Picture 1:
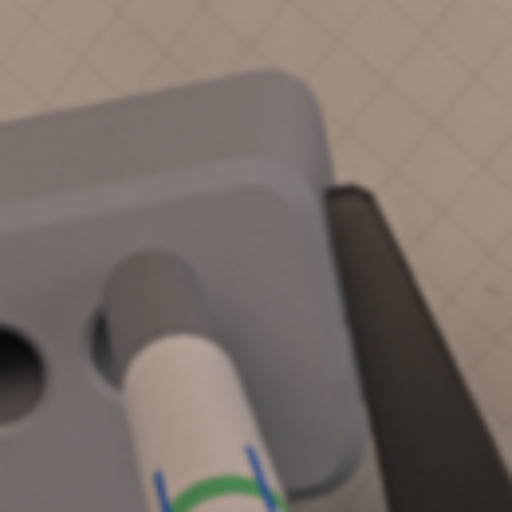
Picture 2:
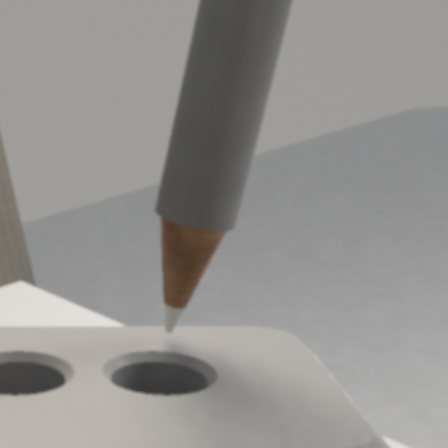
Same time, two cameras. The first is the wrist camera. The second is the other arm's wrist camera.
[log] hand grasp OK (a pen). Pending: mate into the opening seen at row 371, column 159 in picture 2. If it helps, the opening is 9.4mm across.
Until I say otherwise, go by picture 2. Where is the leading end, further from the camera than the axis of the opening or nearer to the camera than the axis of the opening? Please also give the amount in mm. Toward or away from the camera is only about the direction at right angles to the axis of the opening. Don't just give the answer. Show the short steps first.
Picture 2: leading end at (168, 331), opening at (159, 371)
Picture 1: leading end at (140, 256), opening at (141, 350)
Let g be the gap along the axis, d the offset away from picture 2's camera, and s the offset to the right in picture 2
s ≈ 0.7 mm
In picture 2 it looks 4.3 mm out along the axis: 0.92 g + 0.38 d = 4.3
In picture 1 it looks -7.9 mm out along the axis: 0.31 g - 0.89 d - 0.34 s = -7.9
Solving: g = 1.0 mm, d = 8.9 mm
Answer: further, 8.9 mm
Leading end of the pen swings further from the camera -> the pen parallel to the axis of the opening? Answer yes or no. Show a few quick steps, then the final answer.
If it were straight, the pen would be seen about 70° from end-on
It's seen about 69° from end-on
Its back end leans 70 - 69 = 1° nearer to the camera, so its leading end points further from the camera
Answer: no
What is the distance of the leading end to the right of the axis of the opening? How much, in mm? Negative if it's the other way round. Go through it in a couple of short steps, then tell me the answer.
Leading end at (168, 331), opening at (159, 371)
Gap along the axis ≈ 1.0 mm
Pushed straight in, it lands at (168, 340)
Its miss has a component of 7.2 px to the right
Scale that way ≈ 9.89 px/mm
Offset = 7.2 / 9.89 = 0.7 mm
Answer: 0.7
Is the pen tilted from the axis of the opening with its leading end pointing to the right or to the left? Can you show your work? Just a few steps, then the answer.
Leading end at (168, 331)
30 mm back along its center line: (236, 41)
If it were straight, that would be at (182, 36)
The difference has a component of 53.7 px to the right
At about 10.7 px/mm, that's 53.7 / 10.7 = 5.0 mm
Its back end leans asin(5.0 / 30) = 10° that way, so its leading end points to the left
Answer: left
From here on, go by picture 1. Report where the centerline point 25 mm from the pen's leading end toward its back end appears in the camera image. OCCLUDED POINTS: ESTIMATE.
(166, 343)
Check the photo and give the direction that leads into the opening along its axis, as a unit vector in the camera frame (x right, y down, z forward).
[0.01, -0.28, 0.96]
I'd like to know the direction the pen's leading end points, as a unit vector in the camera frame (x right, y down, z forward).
[-0.16, -0.29, 0.94]
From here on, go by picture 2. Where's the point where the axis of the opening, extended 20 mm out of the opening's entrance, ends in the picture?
(168, 165)
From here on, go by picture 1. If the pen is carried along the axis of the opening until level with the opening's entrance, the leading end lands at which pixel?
(141, 254)
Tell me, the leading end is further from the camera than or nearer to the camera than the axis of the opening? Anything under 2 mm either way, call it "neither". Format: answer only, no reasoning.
nearer
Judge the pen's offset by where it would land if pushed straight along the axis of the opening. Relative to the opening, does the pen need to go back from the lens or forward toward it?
Back from the lens, 8.5 mm.
